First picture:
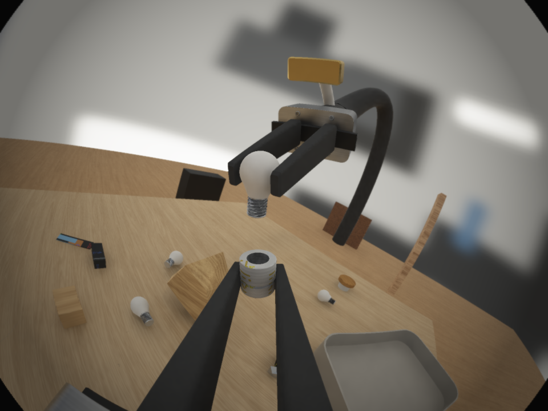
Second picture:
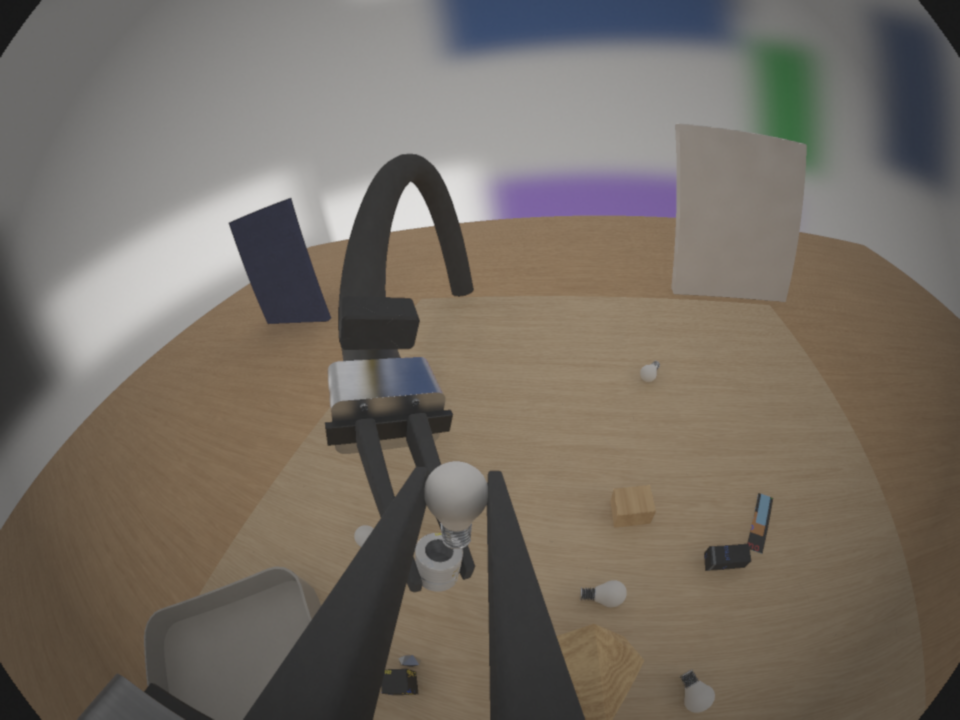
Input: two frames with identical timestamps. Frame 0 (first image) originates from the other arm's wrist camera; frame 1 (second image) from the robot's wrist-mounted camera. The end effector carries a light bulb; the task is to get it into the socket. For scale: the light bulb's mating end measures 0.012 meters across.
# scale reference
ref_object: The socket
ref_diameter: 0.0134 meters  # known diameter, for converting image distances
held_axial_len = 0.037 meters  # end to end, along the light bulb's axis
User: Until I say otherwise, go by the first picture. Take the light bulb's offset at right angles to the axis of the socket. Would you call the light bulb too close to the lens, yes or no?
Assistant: No

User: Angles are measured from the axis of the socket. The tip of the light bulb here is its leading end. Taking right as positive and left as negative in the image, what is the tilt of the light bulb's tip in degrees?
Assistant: -4°

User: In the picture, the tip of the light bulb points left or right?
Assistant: left

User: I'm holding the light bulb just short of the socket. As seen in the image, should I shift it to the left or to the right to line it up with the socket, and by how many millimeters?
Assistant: To the right, 1.2 mm

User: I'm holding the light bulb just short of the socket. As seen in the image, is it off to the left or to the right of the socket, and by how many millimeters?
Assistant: To the left, 1.2 mm

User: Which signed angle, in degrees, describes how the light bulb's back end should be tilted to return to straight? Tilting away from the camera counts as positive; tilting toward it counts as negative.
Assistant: +5°
